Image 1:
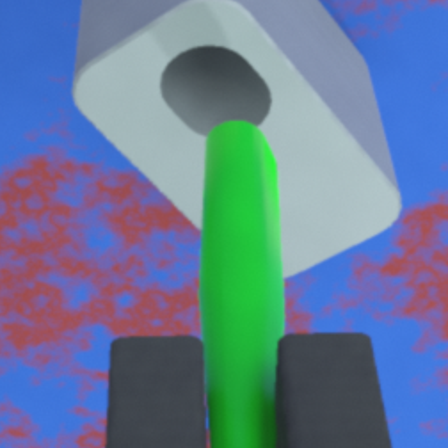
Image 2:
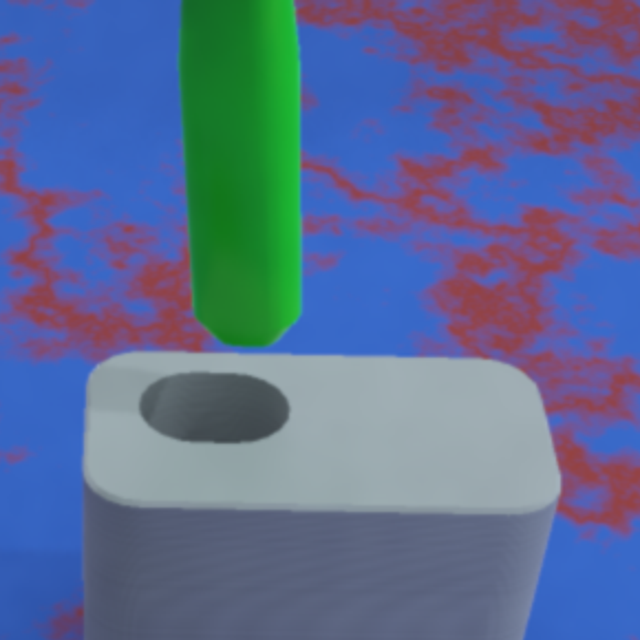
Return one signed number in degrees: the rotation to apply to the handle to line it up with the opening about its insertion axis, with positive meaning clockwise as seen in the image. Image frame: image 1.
-13

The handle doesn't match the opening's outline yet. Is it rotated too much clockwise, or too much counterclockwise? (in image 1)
It's rotated too much clockwise.

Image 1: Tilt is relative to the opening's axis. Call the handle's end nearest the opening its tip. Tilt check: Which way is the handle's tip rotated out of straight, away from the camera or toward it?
The tip is rotated 5° away from the camera.

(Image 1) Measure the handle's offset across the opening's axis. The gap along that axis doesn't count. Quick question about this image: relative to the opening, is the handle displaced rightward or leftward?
It's displaced rightward.

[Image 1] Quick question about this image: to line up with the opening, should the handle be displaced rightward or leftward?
It should be displaced leftward.

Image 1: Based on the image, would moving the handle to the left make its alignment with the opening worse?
No

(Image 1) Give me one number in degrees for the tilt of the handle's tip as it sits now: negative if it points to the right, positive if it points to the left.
-3°

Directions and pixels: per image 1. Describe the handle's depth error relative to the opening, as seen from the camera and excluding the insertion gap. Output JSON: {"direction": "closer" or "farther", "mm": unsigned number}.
{"direction": "farther", "mm": 2.6}
